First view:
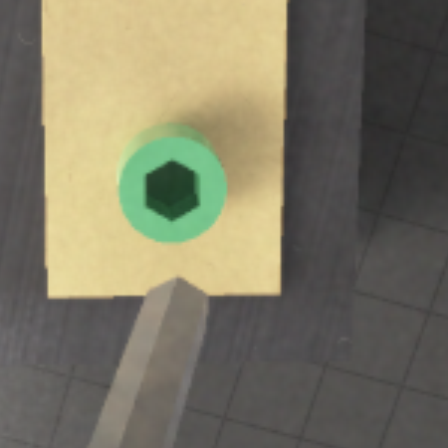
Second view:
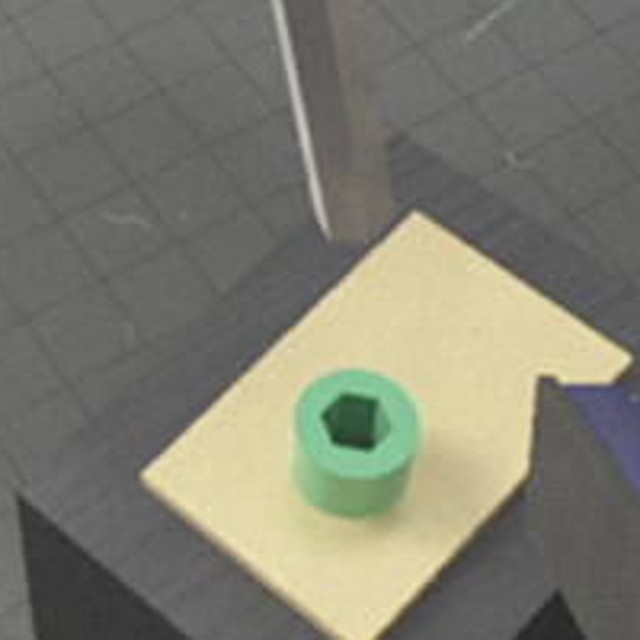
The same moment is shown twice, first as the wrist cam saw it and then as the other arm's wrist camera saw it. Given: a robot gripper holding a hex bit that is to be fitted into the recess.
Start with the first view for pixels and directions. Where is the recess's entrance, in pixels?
(172, 190)

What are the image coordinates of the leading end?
(177, 306)

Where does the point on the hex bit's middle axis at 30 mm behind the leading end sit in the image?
(134, 437)

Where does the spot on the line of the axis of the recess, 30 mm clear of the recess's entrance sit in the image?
(187, 252)

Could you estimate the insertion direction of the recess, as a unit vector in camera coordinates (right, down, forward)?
[0.00, -0.33, 0.94]

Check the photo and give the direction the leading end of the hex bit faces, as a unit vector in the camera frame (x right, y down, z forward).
[0.17, -0.42, 0.89]

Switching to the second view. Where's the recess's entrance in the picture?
(356, 421)

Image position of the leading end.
(355, 217)

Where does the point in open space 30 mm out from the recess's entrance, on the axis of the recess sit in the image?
(384, 254)

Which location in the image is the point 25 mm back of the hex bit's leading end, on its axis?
(319, 15)

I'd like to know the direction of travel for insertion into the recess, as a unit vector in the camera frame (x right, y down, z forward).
[0.05, 0.56, 0.83]

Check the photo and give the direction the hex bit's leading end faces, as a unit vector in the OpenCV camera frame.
[0.24, 0.58, 0.77]

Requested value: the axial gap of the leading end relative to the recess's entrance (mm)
37.9 mm

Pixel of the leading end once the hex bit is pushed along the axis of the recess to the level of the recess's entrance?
(324, 435)

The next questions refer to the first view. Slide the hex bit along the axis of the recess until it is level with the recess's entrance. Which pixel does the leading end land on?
(160, 218)

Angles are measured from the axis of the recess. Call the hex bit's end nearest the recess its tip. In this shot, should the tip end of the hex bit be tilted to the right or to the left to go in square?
It should be tilted to the left.

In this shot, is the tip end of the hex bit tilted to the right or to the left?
It's tilted to the right.

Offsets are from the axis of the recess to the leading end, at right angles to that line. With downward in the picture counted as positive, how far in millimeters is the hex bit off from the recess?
+3.5 mm

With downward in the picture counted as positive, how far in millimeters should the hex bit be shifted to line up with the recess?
-3.5 mm

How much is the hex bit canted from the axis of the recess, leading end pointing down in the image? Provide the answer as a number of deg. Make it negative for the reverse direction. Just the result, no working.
-5.5

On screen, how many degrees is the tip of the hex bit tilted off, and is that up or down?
5.5°, up
